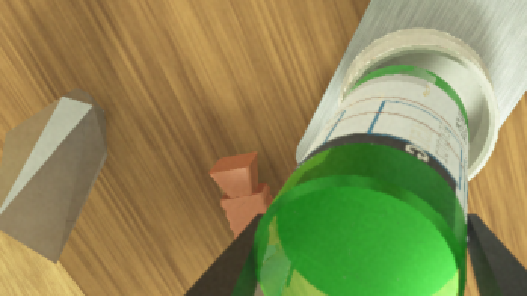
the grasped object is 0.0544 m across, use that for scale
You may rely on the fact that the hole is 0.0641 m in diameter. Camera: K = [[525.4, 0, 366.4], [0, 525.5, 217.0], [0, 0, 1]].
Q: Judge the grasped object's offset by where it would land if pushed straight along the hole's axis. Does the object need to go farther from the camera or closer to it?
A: Farther from the camera, by 4.4 mm.
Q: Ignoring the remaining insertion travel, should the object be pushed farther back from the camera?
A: Yes.
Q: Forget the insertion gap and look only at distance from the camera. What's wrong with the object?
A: Too close to the camera.
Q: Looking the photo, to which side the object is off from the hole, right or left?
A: Left
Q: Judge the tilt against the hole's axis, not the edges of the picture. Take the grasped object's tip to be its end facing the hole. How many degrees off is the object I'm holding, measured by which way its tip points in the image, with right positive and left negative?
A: 7°
